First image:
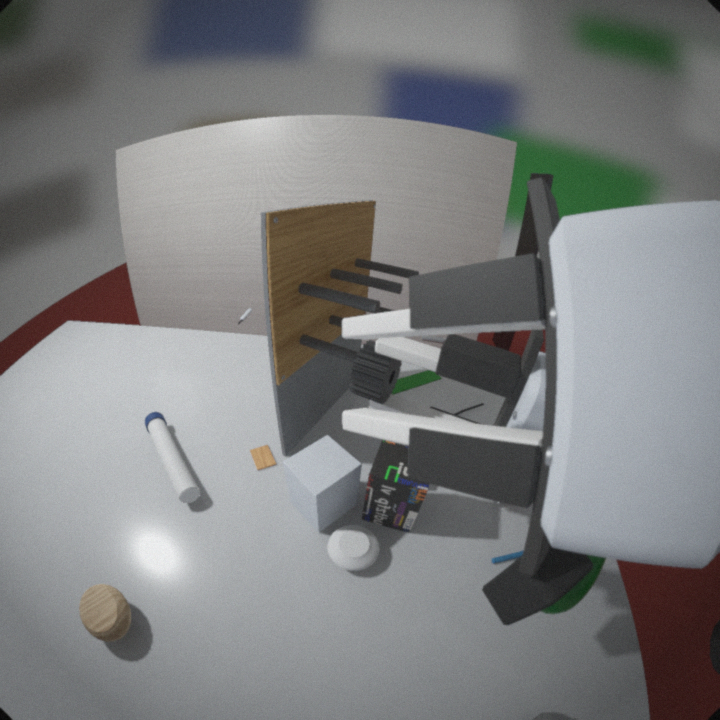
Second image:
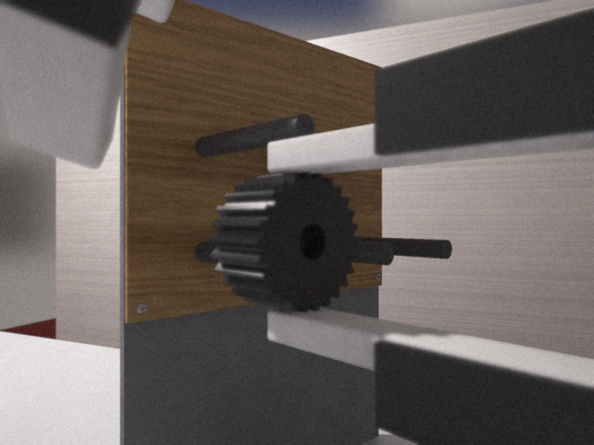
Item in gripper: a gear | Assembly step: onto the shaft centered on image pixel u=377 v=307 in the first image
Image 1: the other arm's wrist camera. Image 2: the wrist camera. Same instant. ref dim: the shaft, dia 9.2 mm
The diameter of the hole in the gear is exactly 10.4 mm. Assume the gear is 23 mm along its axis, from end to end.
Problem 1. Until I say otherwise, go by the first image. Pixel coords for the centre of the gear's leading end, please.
[362, 367]
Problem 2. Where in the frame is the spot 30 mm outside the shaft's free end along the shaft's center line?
[418, 318]
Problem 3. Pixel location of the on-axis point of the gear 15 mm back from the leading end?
[381, 373]
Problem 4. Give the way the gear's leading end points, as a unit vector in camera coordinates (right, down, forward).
[-0.89, -0.30, 0.35]
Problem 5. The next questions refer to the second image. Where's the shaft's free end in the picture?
[305, 126]
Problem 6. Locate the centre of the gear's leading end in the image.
[263, 239]
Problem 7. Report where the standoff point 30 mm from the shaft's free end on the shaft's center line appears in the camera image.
[374, 113]
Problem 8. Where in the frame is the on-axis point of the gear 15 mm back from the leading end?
[295, 241]
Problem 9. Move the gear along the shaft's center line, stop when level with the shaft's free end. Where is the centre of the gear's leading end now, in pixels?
[260, 239]
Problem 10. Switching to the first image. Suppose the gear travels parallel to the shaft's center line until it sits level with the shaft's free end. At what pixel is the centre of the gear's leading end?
[360, 366]
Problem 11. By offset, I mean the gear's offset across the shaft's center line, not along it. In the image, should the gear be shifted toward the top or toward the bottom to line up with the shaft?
Toward the top
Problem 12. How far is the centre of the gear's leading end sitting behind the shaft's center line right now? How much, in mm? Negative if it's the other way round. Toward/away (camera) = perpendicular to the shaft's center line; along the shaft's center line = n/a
2.7
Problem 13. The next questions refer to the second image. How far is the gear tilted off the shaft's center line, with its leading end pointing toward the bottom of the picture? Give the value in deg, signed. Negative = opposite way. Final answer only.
0.0
